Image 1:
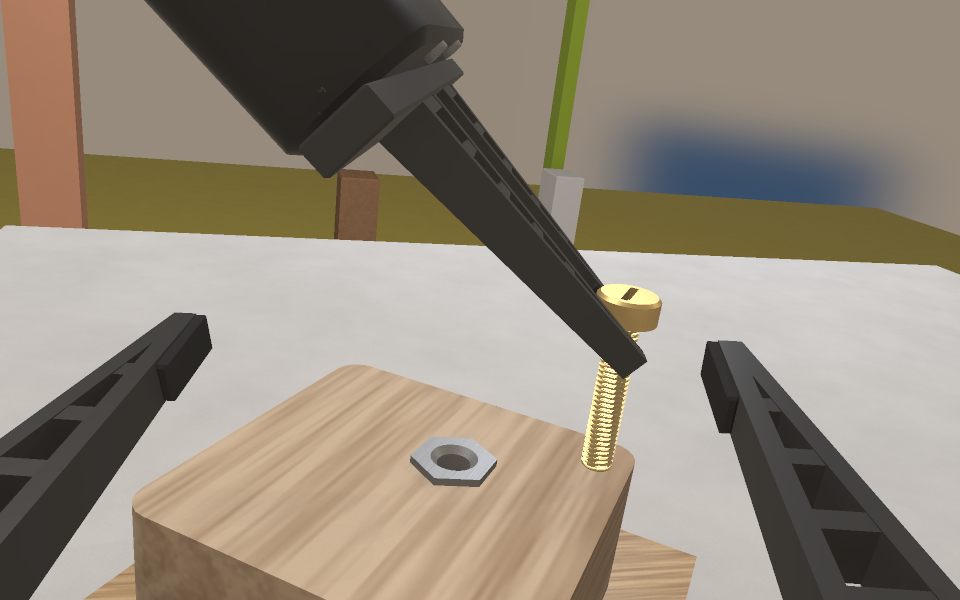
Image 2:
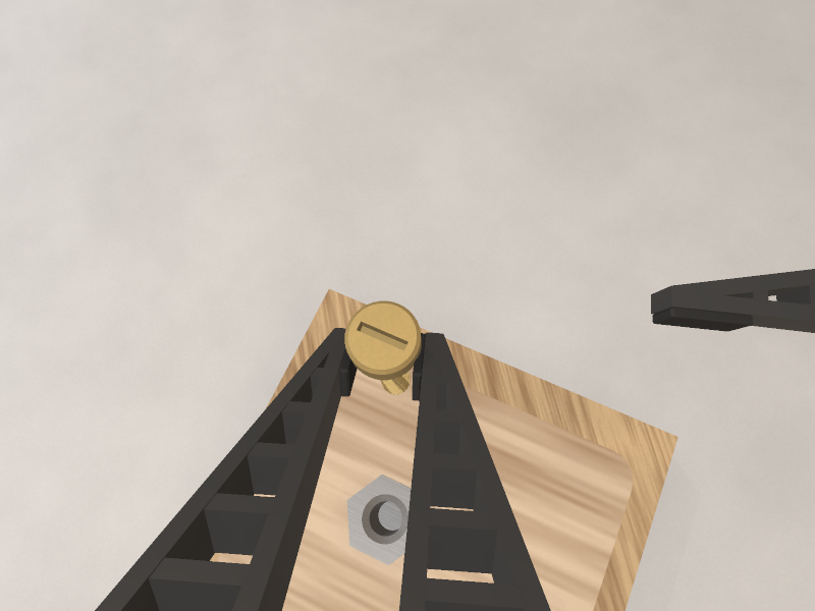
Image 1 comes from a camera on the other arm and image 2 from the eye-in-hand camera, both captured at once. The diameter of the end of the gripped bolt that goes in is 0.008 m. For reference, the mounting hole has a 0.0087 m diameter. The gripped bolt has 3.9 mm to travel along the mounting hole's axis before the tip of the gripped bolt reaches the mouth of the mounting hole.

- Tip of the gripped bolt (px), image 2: (396, 380)
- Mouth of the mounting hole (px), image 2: (385, 518)
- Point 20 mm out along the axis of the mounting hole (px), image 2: (378, 522)
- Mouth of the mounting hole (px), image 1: (454, 457)
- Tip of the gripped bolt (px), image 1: (596, 463)
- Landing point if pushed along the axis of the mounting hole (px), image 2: (396, 383)
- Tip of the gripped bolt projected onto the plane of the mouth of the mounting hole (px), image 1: (593, 477)
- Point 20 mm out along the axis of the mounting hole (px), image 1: (463, 387)
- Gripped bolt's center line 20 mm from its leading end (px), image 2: (391, 364)
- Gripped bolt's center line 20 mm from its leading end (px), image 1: (610, 393)
